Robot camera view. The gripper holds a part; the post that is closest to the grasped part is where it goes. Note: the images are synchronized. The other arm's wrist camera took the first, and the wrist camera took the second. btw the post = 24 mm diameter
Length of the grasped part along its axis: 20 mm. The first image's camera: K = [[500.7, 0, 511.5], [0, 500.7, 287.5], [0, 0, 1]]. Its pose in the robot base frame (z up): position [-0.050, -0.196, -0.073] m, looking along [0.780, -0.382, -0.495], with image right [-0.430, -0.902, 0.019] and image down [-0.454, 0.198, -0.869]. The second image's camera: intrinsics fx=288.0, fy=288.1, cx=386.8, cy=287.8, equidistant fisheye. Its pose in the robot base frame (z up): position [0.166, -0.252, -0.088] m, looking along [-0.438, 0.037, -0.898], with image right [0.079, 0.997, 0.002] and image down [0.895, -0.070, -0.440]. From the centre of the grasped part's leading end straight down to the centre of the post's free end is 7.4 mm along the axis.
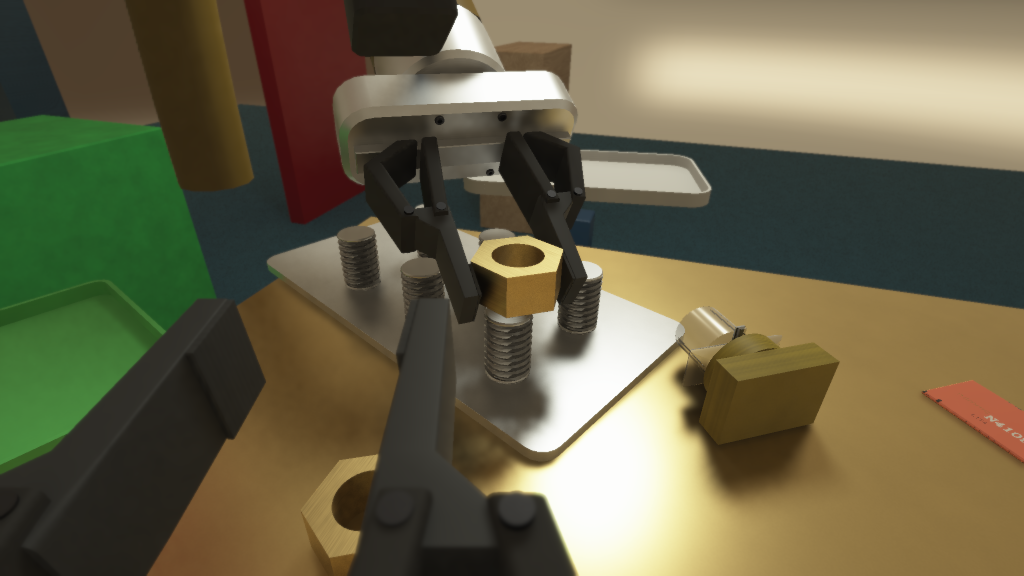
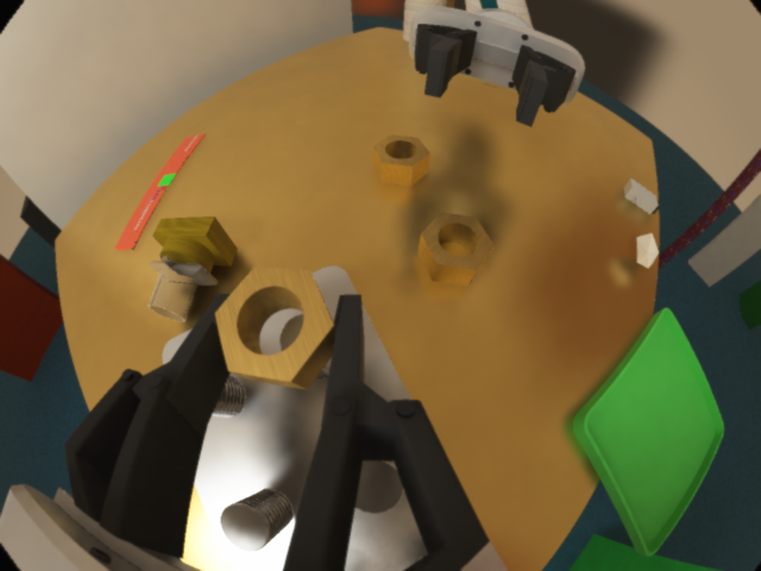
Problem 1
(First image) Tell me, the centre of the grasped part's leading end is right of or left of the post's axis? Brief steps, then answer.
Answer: Leading end at (517, 293), post at (508, 310)
Gap along the axis ≈ 7.4 mm
Pushed straight on, it lands at (516, 306)
Its miss has a component of 8.1 px right
Scale that way ≈ 2.09 px/mm
Offset = 8.1 / 2.09 = 3.9 mm
Final answer: Right

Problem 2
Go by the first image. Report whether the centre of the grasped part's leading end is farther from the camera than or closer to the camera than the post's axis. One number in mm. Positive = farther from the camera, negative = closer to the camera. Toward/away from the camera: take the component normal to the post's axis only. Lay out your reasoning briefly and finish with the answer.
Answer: The first image: leading end at (517, 293), post at (508, 310)
The second image: leading end at (287, 337), post at (304, 338)
Let g be the gap along the axis, d the offset away from the first image's camera, and s the offset to the right in the first image
s ≈ 3.9 mm
In the first image it looks 8.2 mm out along the axis: 0.85 g + 0.53 d - 0.01 s = 8.2
In the second image it looks -5.0 mm across the axis (right is positive): -0.93 d - 0.37 s = -5.0
Solving: g = 7.3 mm, d = 3.8 mm
Final answer: +3.8
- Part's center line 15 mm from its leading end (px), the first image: (517, 265)
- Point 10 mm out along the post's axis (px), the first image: (508, 292)
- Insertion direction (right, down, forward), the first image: [-0.02, 0.87, 0.50]
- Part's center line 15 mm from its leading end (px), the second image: (274, 324)
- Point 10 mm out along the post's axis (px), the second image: (298, 330)
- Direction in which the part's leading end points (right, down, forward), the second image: [-0.01, 0.44, 0.90]
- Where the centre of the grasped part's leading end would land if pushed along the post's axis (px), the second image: (293, 342)

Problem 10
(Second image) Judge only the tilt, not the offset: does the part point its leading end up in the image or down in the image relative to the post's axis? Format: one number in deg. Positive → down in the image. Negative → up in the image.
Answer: 0
